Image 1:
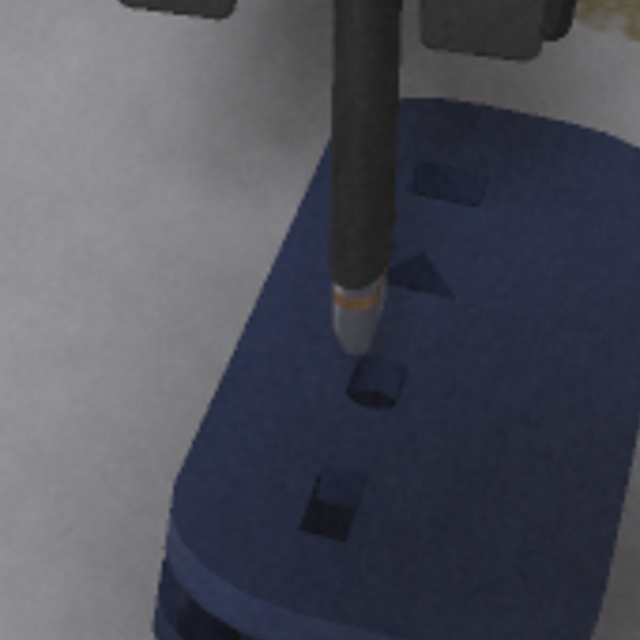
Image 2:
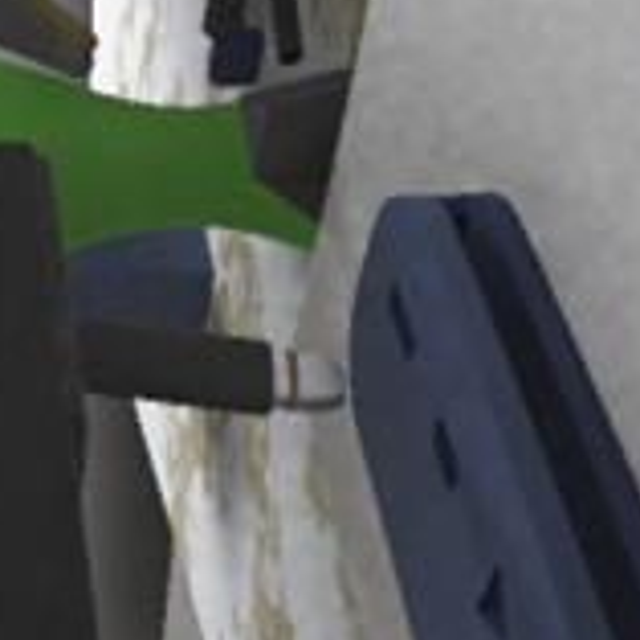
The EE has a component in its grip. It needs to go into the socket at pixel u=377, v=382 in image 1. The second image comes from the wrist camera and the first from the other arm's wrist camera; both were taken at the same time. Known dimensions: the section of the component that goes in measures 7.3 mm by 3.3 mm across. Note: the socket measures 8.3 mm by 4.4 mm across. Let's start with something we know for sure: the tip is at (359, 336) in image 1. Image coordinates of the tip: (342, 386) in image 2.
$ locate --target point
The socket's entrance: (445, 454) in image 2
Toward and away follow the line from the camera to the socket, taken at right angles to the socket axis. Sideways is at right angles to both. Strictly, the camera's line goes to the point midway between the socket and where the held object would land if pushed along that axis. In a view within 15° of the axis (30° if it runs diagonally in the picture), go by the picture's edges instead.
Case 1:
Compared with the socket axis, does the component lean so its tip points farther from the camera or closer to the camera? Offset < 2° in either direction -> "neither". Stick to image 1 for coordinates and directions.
Farther
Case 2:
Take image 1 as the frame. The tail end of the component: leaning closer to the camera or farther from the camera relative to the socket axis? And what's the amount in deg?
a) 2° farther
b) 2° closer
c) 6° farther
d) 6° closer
d
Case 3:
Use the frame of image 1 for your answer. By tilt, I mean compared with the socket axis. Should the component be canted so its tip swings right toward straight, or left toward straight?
Left
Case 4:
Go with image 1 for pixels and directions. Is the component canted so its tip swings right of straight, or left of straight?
Right
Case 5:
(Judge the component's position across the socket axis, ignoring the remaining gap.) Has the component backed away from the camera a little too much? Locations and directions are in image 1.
No
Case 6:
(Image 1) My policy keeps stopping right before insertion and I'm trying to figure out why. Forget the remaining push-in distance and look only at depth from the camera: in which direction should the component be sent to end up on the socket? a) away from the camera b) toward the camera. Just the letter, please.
a
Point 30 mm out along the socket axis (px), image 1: (441, 56)
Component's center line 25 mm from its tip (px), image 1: (366, 60)
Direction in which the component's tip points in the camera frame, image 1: [0.07, 0.79, 0.61]
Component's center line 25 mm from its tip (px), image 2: (98, 355)
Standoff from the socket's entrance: 9 mm
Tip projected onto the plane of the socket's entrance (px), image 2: (427, 381)
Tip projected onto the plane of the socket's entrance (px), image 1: (340, 432)
